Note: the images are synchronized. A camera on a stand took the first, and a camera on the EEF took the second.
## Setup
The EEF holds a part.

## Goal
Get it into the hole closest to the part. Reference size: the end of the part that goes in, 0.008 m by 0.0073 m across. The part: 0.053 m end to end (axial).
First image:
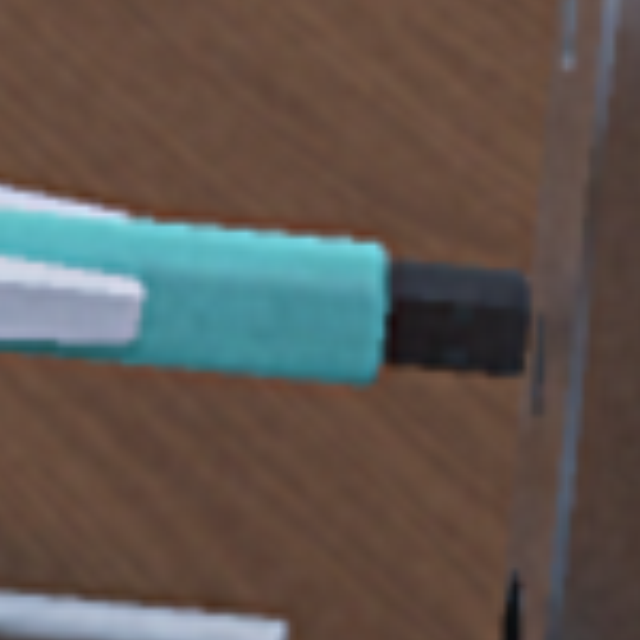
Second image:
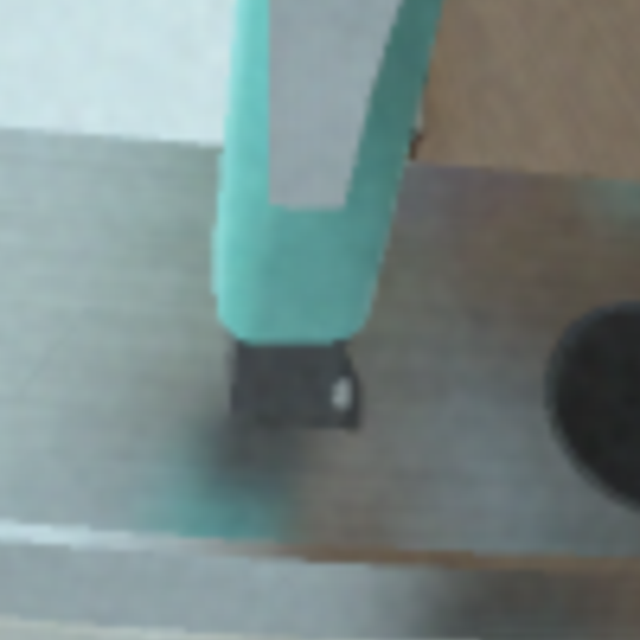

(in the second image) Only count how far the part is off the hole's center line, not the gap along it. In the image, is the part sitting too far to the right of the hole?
No

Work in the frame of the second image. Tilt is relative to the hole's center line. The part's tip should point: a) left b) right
a

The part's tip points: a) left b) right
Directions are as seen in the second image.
b

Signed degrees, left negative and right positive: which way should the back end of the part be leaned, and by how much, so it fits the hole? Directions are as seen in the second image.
+3°
